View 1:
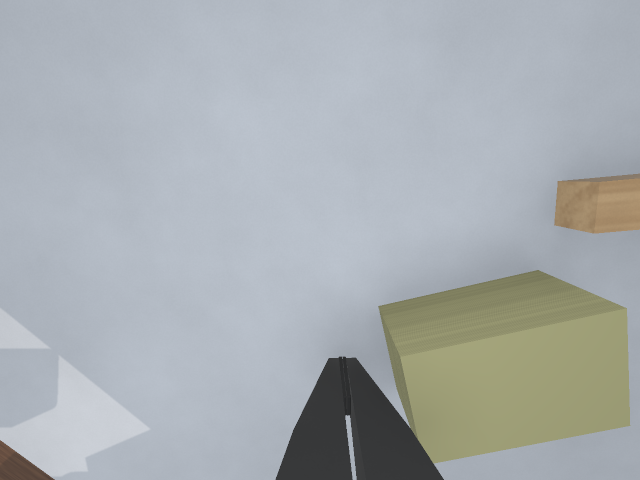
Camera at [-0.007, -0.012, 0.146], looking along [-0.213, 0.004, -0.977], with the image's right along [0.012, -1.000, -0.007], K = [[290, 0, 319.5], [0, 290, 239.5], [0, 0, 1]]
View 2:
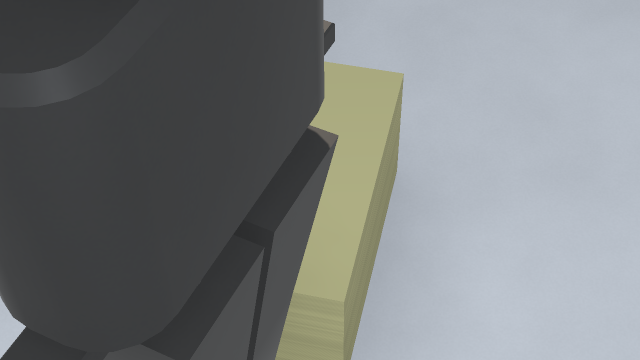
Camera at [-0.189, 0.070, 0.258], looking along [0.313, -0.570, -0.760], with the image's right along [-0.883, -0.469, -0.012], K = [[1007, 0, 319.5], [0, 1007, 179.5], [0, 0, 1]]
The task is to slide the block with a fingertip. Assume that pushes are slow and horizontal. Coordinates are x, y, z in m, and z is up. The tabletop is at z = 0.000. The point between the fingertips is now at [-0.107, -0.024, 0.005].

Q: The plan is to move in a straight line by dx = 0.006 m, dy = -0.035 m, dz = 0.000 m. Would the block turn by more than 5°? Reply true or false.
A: false

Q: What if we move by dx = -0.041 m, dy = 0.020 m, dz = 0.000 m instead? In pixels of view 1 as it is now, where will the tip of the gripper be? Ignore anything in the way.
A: [305, 426]
